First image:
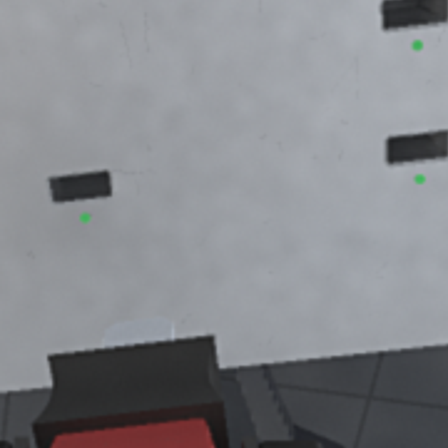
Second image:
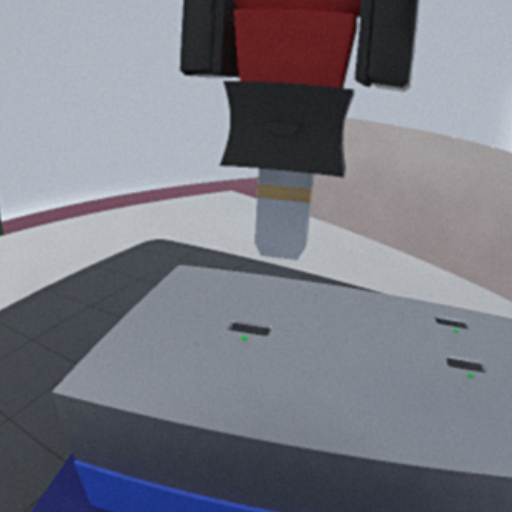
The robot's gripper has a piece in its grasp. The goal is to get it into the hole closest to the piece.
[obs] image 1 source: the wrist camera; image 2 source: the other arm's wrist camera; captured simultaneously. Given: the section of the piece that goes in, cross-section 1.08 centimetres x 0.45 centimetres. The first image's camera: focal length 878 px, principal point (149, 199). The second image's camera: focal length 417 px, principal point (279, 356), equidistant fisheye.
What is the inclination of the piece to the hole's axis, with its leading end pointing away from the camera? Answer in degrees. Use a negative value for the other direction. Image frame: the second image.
-1
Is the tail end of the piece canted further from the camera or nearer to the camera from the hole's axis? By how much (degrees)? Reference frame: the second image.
further, 1°
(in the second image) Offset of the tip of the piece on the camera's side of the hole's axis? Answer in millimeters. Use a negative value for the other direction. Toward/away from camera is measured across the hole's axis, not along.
16.6
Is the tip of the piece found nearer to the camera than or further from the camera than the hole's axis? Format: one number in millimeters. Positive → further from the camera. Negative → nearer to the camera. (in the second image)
-16.6
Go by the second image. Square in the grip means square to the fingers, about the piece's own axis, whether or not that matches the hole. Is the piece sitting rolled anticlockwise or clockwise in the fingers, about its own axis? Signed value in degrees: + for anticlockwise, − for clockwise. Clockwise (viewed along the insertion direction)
8
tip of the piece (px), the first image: (140, 328)
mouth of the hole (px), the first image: (80, 188)
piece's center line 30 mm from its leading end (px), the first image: (137, 440)
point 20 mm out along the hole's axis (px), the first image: (71, 230)
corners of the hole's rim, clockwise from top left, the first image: (48, 179), (109, 172), (112, 197), (52, 204)
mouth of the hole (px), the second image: (249, 327)
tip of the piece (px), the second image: (280, 255)
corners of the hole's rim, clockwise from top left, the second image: (232, 320), (271, 326), (267, 335), (227, 329)
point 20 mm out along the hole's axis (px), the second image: (252, 261)
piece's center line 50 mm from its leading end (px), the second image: (299, 19)
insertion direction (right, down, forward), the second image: [-0.07, 0.83, 0.56]
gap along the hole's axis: 28.2 mm
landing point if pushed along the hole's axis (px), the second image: (272, 363)
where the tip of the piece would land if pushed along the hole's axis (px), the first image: (142, 256)
